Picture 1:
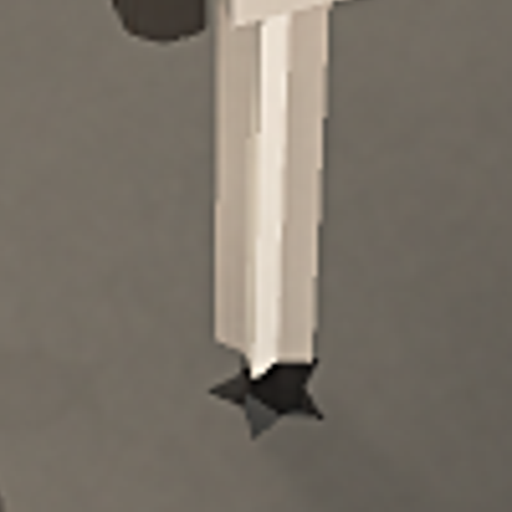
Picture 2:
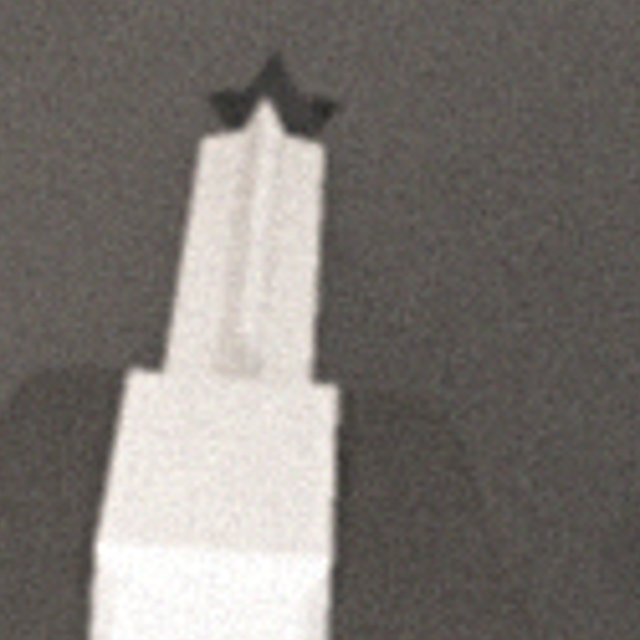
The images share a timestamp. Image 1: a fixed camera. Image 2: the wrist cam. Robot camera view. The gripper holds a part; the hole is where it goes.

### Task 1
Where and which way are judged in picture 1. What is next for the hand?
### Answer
It's lined up and straight, so push it straight in.
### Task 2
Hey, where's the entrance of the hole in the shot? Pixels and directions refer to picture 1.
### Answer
[270, 389]
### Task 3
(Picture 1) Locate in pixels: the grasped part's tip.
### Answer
[267, 341]
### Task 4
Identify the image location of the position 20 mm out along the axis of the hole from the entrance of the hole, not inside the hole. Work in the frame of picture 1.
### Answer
[273, 240]
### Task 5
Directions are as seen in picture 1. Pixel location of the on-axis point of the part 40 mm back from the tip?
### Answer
[277, 7]
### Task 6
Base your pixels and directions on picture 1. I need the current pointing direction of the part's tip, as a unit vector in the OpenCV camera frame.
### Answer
[-0.08, 0.55, 0.83]
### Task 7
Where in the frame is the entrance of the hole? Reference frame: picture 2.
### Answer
[271, 123]
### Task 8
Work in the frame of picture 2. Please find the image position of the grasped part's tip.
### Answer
[262, 160]
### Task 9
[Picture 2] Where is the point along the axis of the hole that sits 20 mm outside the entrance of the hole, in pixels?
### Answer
[257, 237]
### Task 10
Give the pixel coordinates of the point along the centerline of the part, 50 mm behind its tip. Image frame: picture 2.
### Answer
[222, 524]
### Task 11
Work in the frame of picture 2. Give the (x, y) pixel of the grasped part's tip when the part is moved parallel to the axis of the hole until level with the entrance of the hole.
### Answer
[267, 123]
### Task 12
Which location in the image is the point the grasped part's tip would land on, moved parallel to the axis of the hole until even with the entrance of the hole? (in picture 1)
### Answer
[266, 390]
